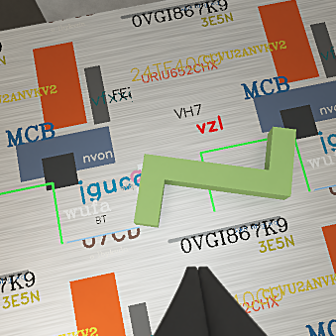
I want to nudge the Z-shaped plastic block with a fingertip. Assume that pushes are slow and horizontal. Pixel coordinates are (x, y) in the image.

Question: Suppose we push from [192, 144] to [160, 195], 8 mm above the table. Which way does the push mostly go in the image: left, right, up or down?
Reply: down

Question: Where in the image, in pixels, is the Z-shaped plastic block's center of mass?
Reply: [215, 177]

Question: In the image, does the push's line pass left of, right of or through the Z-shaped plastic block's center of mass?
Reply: Left of it

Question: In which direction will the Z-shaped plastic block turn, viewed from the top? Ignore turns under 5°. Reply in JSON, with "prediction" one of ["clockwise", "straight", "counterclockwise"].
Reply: {"prediction": "counterclockwise"}
